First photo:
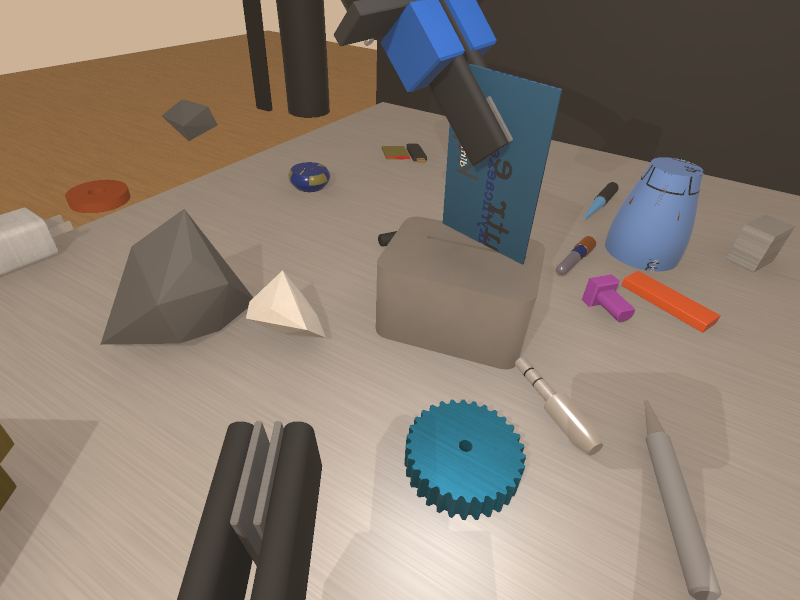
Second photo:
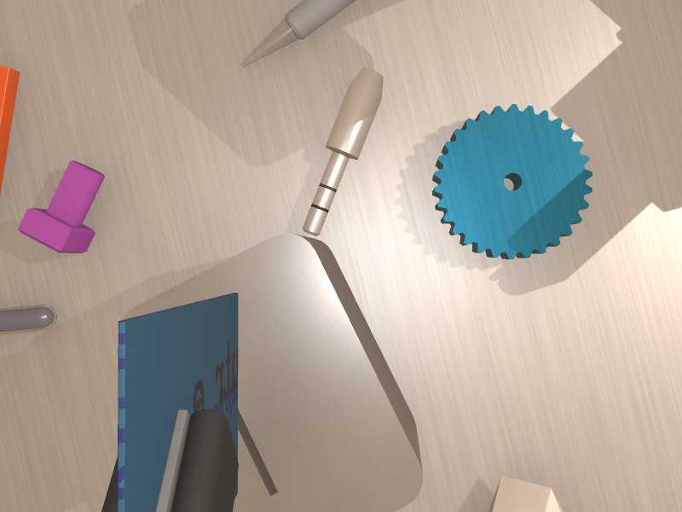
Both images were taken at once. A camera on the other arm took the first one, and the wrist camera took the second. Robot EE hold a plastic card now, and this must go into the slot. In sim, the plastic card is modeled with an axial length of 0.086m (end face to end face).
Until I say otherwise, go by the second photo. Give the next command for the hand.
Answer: Tilt the plastic card's tail end 5° left, pivoting on its tip. Twist it 26° counterclockwise, as seen from its tail end. Shift the plastic card 3 mm left and 5 mm toward the bottom of the picture. Then guide it straight in.
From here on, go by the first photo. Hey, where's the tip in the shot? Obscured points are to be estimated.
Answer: [480, 242]
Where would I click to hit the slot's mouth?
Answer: [475, 247]
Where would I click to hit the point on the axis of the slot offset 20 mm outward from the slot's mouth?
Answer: [481, 214]
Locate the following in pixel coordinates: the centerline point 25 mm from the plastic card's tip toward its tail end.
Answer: [486, 202]
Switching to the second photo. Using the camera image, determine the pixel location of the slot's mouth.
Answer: [230, 404]
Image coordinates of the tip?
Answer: [236, 392]
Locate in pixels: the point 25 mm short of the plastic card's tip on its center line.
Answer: [217, 415]
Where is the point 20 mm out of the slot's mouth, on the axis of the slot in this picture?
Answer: [209, 424]
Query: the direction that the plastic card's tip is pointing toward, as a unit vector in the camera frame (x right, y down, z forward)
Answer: [0.00, 0.02, 1.00]
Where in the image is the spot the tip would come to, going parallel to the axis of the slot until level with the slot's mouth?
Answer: [242, 387]
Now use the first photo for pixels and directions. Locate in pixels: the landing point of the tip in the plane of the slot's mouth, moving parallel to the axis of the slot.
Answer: [479, 252]
